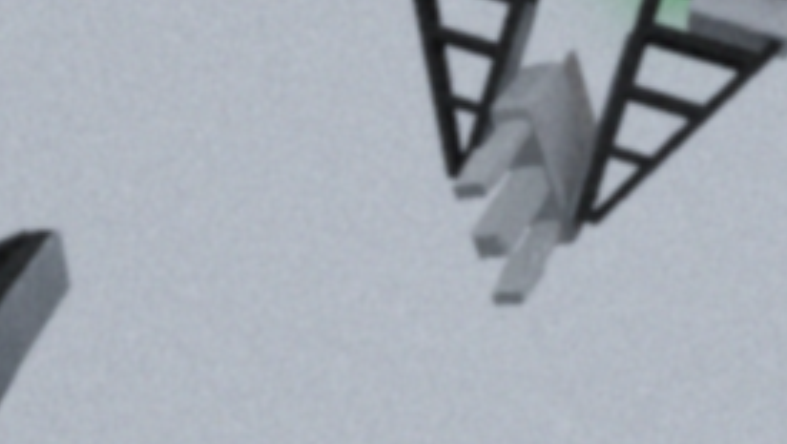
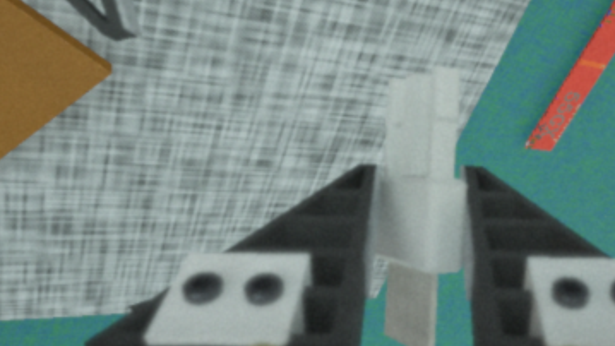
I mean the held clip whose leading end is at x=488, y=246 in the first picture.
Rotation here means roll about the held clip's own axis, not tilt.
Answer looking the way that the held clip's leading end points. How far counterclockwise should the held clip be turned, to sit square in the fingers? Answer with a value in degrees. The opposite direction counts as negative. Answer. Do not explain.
28.9

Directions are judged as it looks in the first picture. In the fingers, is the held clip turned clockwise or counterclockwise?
counterclockwise

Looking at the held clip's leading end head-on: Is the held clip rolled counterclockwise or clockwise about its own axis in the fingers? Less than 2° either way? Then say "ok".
counterclockwise

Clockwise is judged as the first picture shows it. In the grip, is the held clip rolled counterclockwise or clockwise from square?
counterclockwise
